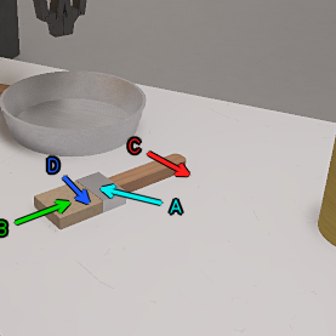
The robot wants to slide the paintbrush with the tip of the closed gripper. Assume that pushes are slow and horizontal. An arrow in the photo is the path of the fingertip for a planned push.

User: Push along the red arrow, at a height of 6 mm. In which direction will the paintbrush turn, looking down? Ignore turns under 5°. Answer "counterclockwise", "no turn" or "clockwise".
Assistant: clockwise

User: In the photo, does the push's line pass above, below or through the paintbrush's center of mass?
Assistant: Above it

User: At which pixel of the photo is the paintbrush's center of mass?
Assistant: [107, 189]

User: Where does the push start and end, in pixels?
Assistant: From [149, 153] to [187, 174]
